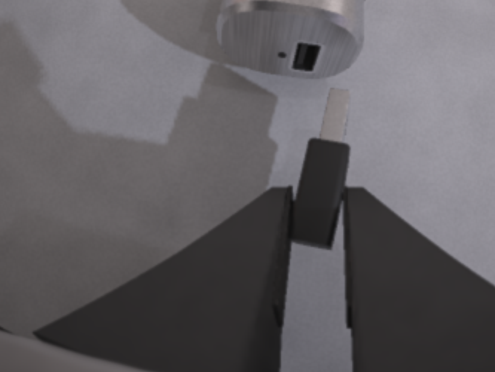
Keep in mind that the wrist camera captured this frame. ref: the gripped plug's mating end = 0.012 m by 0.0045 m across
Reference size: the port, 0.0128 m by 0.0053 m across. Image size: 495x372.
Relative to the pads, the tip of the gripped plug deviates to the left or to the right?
right

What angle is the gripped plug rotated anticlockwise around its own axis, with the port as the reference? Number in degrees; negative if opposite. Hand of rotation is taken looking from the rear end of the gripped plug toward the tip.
12

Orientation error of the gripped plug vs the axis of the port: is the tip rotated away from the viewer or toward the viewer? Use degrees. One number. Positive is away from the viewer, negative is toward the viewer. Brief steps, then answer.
If it were straight, the gripped plug would be seen about 66° from end-on
It's seen about 65° from end-on
Its rear end leans 66 - 65 = 1° toward the viewer, so its tip points away from the viewer
=> 1
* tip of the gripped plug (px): (340, 100)
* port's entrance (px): (305, 57)
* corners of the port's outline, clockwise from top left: (297, 41), (321, 45), (312, 71), (291, 68)
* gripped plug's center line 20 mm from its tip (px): (322, 188)
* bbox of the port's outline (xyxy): [291, 41, 321, 71]
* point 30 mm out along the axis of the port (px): (294, 188)
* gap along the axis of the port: 9.6 mm
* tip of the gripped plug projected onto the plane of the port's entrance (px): (341, 63)
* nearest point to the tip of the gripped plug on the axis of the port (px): (302, 95)
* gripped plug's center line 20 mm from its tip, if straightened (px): (336, 190)
